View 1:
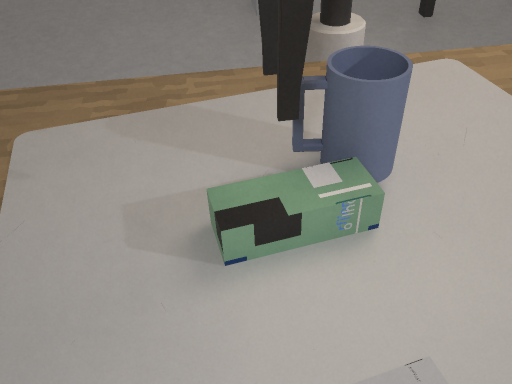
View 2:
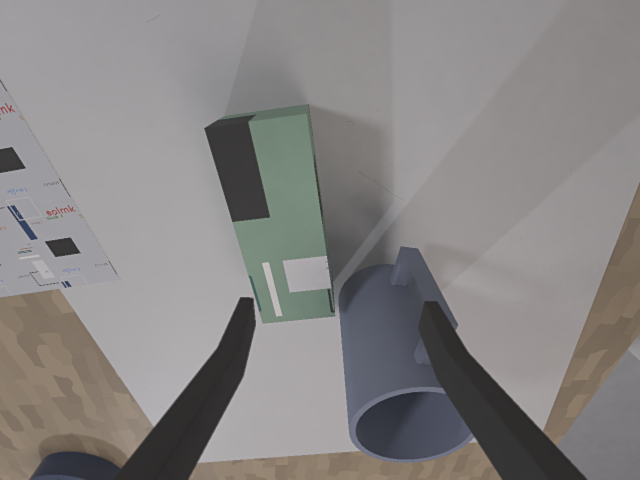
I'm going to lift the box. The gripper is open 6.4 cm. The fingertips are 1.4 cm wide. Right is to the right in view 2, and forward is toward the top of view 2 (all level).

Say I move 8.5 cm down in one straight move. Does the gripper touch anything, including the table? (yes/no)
yes
